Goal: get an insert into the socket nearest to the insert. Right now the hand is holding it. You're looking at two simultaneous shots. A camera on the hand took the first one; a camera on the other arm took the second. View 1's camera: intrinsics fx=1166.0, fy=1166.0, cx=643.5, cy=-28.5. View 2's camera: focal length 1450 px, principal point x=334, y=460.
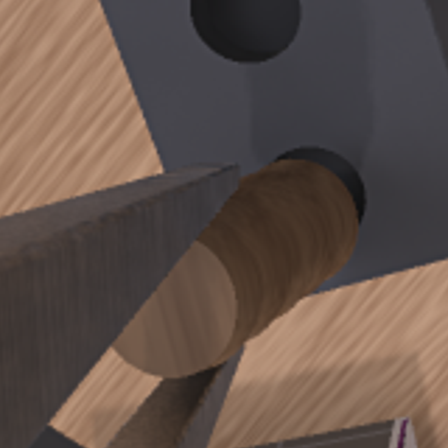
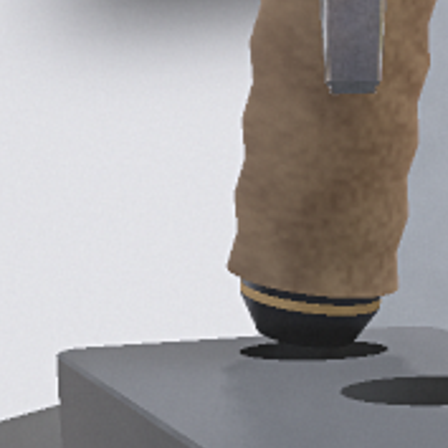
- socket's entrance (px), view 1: x=312, y=198
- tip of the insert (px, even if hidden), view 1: x=314, y=211
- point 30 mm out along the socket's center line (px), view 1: x=247, y=287
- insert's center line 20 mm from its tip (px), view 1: x=254, y=249
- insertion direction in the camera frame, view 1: [0.00, -0.19, 0.98]
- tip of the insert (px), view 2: x=305, y=334
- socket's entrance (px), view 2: x=313, y=349
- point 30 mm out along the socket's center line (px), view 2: x=307, y=69
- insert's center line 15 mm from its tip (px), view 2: x=322, y=200
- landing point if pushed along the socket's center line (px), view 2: x=305, y=348
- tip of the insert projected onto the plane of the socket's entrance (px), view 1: x=317, y=207
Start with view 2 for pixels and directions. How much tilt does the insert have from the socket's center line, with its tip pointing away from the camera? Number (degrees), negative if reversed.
7.3
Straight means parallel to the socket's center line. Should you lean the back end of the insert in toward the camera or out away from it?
away
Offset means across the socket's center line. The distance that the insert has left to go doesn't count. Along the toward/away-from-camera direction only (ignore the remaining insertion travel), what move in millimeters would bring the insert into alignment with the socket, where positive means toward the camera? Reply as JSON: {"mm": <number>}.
{"mm": 1.4}
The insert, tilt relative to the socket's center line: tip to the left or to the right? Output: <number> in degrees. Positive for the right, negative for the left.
-8.2
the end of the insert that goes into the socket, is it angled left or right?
left
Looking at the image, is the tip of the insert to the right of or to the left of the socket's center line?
left
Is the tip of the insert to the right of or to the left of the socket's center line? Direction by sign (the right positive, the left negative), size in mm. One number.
-0.8
